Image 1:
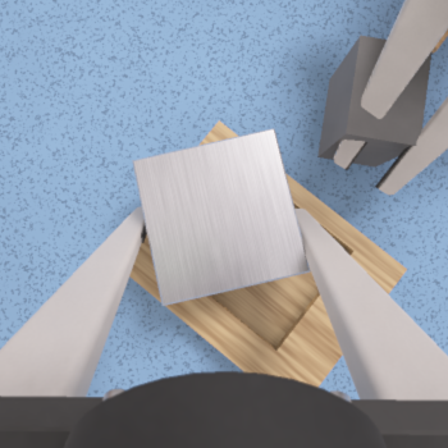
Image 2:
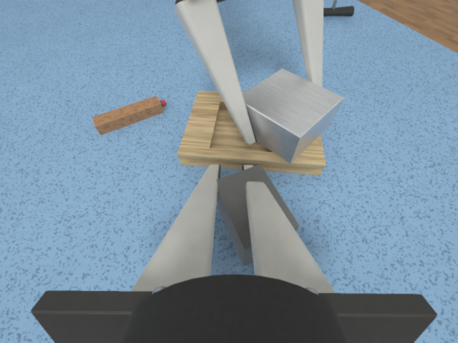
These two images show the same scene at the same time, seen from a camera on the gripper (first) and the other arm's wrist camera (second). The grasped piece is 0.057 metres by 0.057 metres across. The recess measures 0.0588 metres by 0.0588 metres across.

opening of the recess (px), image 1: (266, 260)
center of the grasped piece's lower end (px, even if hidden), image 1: (220, 221)
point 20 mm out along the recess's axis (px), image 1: (273, 263)
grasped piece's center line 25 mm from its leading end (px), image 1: (219, 215)
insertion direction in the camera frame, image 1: [0.00, 0.07, 1.00]
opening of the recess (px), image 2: (248, 124)
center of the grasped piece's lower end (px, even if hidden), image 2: (282, 126)
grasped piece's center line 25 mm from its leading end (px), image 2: (288, 101)
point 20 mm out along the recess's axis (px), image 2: (249, 105)
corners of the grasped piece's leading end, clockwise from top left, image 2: (235, 126), (276, 97), (329, 125), (289, 163)
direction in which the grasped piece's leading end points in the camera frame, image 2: [0.01, 0.57, 0.82]
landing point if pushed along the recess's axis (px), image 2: (282, 127)
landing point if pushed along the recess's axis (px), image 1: (220, 221)

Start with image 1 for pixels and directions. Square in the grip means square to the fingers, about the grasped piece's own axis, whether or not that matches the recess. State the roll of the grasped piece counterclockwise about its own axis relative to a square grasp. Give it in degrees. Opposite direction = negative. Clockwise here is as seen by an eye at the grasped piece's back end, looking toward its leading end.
13.5

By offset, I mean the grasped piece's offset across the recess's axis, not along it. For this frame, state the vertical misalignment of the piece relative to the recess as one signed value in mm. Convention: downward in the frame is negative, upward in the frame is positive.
+18.3 mm

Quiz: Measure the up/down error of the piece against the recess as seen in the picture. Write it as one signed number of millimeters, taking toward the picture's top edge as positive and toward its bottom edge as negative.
+18.3 mm

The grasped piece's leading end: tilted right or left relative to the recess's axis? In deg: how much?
right, 1.1°

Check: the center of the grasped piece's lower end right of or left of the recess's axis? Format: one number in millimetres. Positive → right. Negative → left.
-21.5
